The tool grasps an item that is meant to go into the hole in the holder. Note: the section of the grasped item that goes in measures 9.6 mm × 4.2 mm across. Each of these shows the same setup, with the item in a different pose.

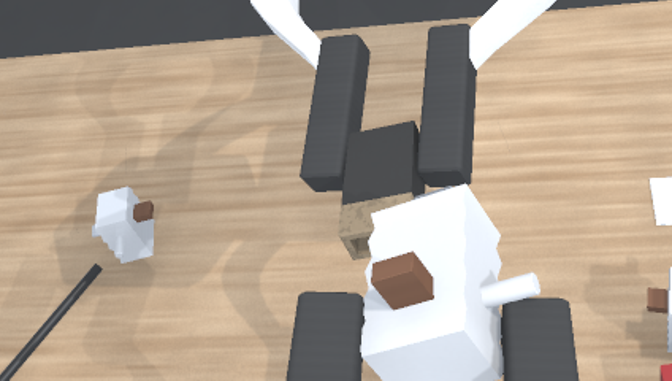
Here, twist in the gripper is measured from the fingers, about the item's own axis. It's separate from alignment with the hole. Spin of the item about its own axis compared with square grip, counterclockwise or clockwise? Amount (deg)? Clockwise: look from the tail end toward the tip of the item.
26.9° counterclockwise

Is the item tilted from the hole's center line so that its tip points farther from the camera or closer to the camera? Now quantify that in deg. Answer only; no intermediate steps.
2.6° farther
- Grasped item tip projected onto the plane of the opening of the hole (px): (437, 162)
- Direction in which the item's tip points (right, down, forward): [0.06, -0.58, 0.82]
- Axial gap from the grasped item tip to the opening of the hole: 7 mm

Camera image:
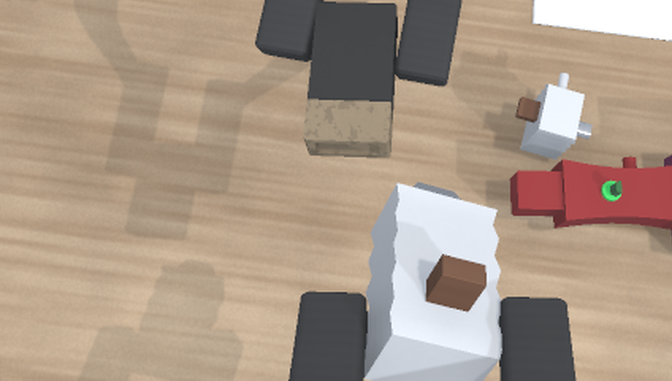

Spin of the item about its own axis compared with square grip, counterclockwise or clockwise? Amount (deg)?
20.4° clockwise

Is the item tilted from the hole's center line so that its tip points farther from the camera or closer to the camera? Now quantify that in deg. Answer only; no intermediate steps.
22.0° farther
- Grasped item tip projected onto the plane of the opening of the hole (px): (434, 152)
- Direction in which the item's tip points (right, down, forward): [0.04, -0.61, 0.79]
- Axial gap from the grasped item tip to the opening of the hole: 6 mm

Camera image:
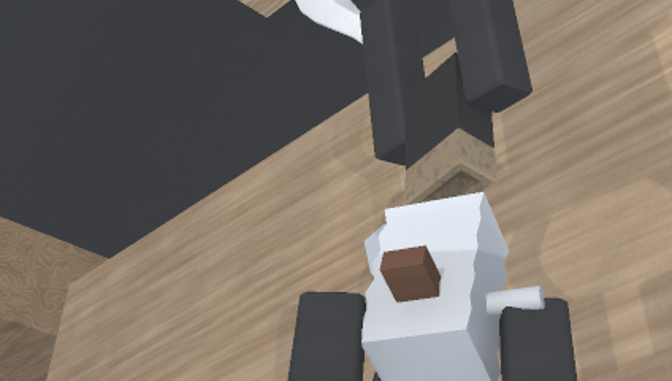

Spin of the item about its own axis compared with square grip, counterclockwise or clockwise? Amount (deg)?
20.5° counterclockwise

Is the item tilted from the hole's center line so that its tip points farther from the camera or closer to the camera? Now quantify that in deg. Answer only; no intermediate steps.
7.7° farther
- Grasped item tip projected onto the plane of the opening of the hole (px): (450, 192)
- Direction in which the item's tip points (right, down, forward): [0.15, -0.52, 0.84]
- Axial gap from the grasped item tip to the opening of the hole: 2 mm

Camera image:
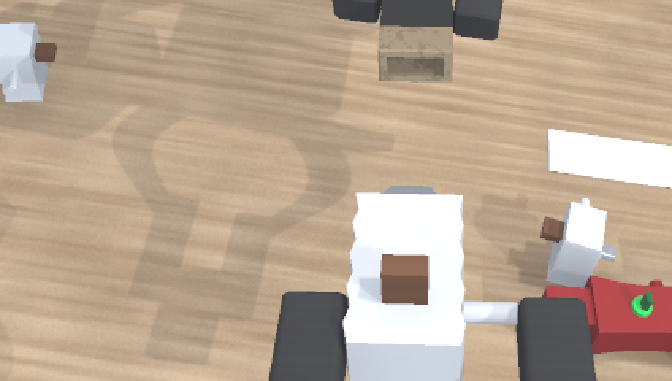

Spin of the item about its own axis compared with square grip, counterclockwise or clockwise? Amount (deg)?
0.0°

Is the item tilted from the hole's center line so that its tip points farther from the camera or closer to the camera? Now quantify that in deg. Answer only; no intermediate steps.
0.0°
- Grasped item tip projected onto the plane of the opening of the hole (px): (415, 67)
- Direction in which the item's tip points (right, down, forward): [0.04, -0.61, 0.79]
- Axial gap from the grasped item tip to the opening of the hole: 28 mm

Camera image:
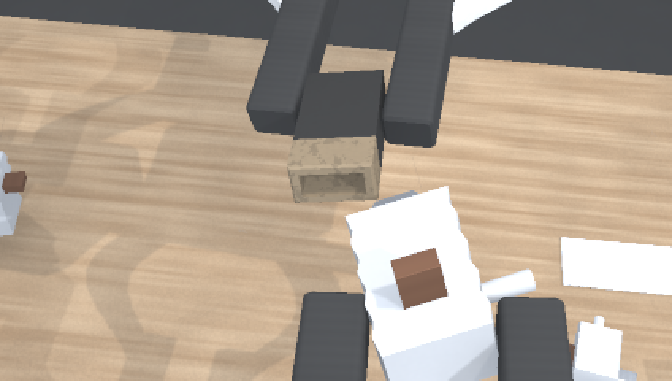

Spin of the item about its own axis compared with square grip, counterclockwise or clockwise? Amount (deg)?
9.7° counterclockwise

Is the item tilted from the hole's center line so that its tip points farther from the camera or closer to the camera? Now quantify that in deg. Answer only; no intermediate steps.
0.2° closer
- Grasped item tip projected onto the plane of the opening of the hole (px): (395, 196)
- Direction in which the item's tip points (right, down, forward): [-0.21, -0.54, 0.82]
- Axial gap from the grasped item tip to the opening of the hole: 1 mm

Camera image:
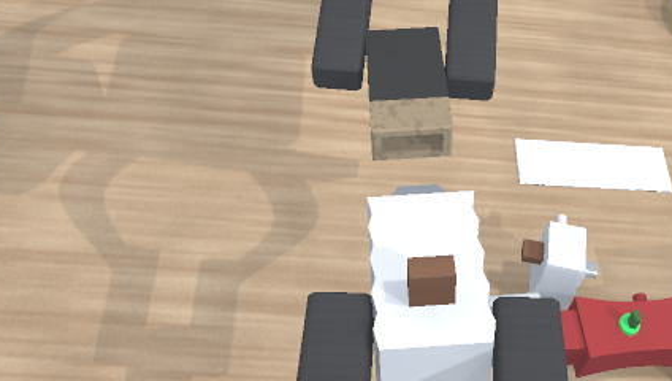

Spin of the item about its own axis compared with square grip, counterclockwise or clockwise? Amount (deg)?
0.0°

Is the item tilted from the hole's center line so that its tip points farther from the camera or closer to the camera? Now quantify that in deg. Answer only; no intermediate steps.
1.3° farther
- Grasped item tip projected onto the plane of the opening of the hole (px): (412, 136)
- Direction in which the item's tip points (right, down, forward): [-0.06, -0.62, 0.78]
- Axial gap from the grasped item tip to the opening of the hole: 11 mm

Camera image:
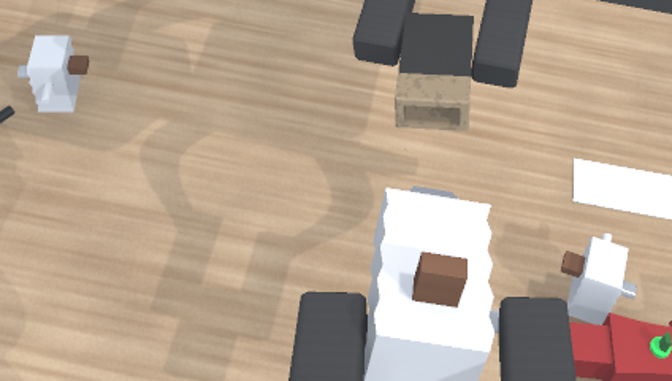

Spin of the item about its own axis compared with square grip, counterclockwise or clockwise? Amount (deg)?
10.5° clockwise

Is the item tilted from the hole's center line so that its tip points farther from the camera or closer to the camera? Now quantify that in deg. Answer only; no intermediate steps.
1.6° farther
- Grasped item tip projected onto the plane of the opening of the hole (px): (440, 89)
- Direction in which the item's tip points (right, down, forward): [0.06, -0.59, 0.80]
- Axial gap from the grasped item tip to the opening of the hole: 23 mm

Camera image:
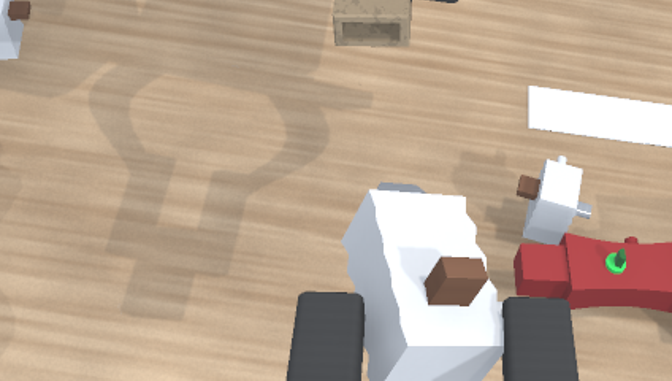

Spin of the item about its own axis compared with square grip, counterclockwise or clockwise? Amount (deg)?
22.8° clockwise
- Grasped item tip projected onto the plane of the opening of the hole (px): (402, 49)
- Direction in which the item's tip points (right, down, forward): [-0.21, -0.65, 0.74]
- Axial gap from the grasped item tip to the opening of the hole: 29 mm
